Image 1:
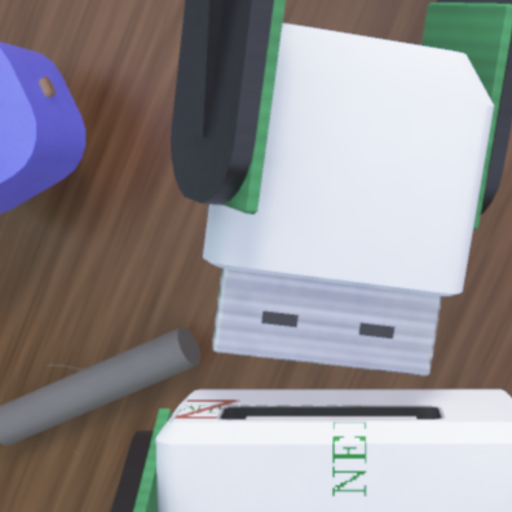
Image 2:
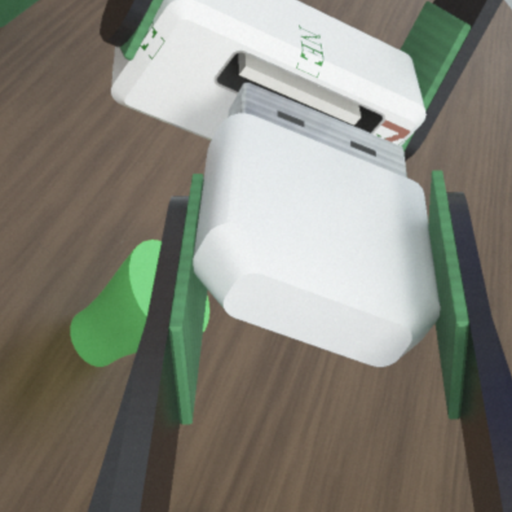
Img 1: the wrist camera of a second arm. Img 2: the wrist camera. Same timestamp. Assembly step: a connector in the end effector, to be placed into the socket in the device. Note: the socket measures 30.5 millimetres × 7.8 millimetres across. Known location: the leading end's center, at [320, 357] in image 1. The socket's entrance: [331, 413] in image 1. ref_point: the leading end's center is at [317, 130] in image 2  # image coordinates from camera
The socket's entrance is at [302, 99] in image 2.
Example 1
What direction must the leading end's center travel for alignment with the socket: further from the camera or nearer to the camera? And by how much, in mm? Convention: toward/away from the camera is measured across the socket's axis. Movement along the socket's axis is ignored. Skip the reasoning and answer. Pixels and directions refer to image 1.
1 mm further

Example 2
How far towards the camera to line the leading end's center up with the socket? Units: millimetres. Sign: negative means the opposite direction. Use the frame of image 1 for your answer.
-1

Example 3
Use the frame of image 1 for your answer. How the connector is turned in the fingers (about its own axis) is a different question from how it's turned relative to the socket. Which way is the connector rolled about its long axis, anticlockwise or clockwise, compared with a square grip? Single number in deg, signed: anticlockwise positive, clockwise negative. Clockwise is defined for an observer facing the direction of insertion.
-27.5

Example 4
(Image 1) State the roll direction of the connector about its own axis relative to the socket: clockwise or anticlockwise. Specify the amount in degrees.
6.4° anticlockwise

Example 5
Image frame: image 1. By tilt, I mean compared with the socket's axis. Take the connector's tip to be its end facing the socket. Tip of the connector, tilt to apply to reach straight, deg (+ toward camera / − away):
3.7°

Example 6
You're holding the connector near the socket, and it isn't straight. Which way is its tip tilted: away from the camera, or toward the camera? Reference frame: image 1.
away

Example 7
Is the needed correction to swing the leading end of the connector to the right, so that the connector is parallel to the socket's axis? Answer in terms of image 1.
Yes

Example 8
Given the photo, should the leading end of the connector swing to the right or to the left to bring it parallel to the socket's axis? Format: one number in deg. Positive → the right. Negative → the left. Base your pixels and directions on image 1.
8.3
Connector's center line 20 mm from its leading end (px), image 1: [341, 215]
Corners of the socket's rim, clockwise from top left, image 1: [225, 406], [437, 406], [442, 419], [218, 420]
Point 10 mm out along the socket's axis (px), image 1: [331, 342]
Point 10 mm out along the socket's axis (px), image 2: [307, 139]
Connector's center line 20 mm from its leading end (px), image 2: [318, 207]
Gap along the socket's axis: 8 mm
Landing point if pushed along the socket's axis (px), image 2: [312, 98]
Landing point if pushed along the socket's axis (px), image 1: [320, 415]

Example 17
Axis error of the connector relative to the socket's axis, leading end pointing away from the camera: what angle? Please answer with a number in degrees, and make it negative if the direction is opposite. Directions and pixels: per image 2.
8.0
